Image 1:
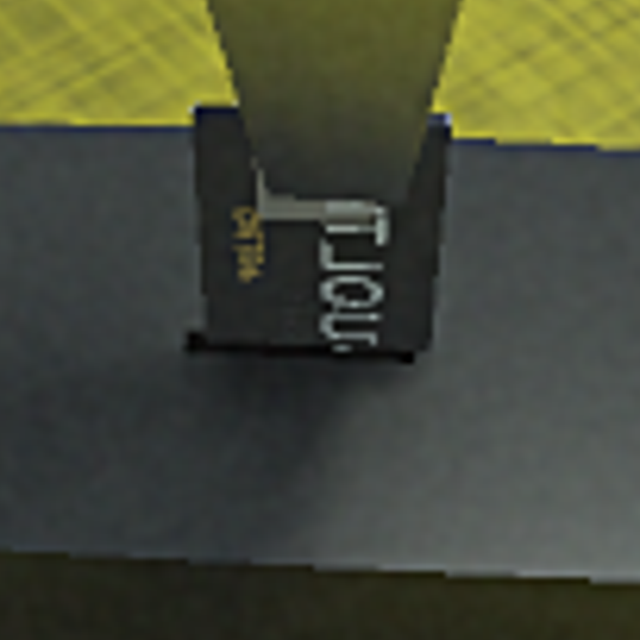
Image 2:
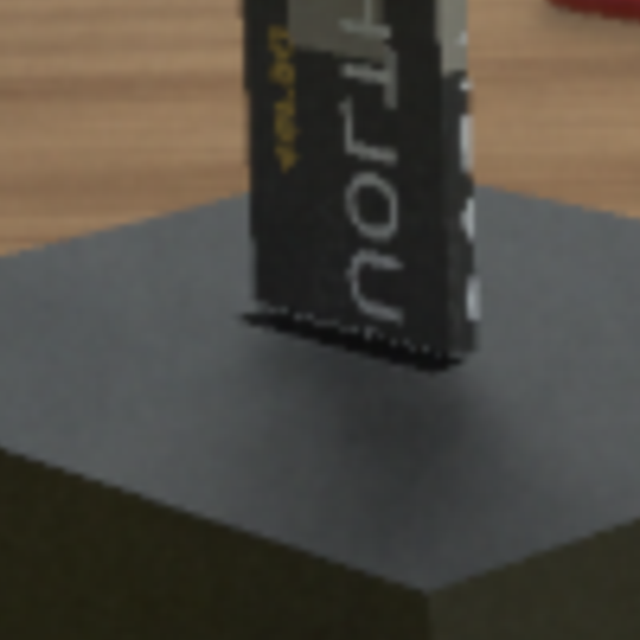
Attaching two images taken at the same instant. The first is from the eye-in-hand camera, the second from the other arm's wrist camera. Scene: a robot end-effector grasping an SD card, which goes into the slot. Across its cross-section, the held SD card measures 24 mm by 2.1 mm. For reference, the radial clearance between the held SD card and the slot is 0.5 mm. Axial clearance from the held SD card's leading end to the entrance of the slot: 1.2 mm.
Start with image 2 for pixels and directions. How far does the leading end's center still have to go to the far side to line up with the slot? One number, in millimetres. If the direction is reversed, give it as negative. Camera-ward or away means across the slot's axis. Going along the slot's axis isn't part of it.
1.6

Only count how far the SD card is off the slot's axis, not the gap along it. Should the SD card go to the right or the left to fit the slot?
It should go to the left.

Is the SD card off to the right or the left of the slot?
It's off to the right.

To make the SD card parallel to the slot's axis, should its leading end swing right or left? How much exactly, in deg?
Right, 5°

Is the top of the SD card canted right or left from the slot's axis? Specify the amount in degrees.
Right, 5°

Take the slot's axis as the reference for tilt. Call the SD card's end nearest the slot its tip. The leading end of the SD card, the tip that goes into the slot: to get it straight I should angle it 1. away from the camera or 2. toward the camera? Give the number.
1

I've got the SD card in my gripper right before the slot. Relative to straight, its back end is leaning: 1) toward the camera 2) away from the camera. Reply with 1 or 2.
2

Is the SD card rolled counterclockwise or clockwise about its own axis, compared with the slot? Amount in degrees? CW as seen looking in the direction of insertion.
0°
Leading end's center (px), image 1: (318, 339)
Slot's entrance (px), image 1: (299, 346)
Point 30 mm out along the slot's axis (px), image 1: (295, 160)
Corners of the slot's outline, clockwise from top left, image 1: (185, 329), (416, 339), (415, 363), (183, 352)
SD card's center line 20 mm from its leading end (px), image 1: (320, 205)
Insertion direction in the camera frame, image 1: [-0.01, 0.51, 0.86]
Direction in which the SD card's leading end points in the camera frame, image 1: [-0.02, 0.59, 0.81]
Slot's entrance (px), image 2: (347, 340)
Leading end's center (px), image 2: (362, 327)
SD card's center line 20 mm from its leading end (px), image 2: (351, 35)
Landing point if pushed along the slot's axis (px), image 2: (364, 344)
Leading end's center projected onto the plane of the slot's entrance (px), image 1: (318, 345)
